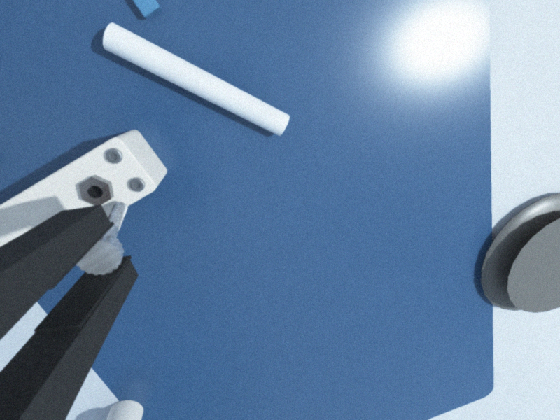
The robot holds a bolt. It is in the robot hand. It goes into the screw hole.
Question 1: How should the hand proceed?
Tilt the bolt's tail end 6 deg left and 4 deg up in the image, pivoting on its leading end. Shift the bolt 8 mm left and 6 mm up in the image. Then guide it straight in.
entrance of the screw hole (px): (95, 192)
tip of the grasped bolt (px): (120, 207)
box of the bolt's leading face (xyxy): [113, 201, 127, 212]
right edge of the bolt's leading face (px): (127, 206)
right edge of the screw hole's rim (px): (102, 191)
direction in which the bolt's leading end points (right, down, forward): [-0.27, -0.43, 0.86]

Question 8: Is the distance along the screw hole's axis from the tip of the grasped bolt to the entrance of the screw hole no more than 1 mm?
yes
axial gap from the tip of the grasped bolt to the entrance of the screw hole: 0 mm
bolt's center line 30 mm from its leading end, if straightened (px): (88, 243)
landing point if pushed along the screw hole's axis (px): (121, 206)
